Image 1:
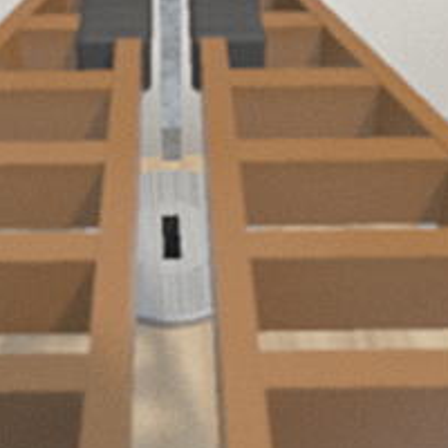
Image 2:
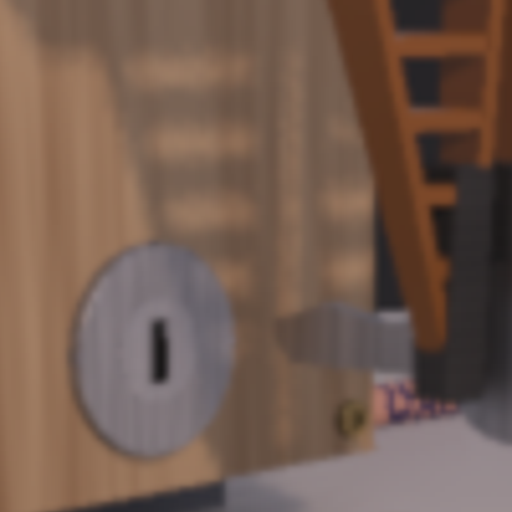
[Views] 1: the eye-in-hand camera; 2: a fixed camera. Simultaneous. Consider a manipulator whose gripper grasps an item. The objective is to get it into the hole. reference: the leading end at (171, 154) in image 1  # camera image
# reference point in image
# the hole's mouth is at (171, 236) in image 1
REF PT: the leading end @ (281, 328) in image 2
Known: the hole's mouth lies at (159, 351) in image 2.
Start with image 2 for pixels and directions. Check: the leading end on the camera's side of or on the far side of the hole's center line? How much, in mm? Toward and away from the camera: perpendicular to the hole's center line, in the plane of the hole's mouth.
1 mm to the camera's side

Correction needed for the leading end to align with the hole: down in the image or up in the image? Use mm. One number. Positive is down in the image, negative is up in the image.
5

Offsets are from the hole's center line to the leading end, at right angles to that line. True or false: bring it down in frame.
True

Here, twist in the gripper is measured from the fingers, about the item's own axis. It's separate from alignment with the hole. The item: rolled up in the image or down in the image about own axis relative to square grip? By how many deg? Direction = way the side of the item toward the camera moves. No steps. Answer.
0 degrees
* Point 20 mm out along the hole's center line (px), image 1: (170, 152)
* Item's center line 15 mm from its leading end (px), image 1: (171, 75)
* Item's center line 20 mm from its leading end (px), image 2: (387, 338)
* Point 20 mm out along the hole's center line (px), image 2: (257, 362)
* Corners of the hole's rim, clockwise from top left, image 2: (150, 320), (166, 317), (168, 381), (151, 384)
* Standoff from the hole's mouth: 25 mm
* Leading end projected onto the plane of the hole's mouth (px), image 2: (158, 315)
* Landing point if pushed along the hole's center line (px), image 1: (172, 262)

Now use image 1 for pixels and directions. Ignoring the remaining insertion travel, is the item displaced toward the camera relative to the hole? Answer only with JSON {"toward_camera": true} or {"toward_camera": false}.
{"toward_camera": true}
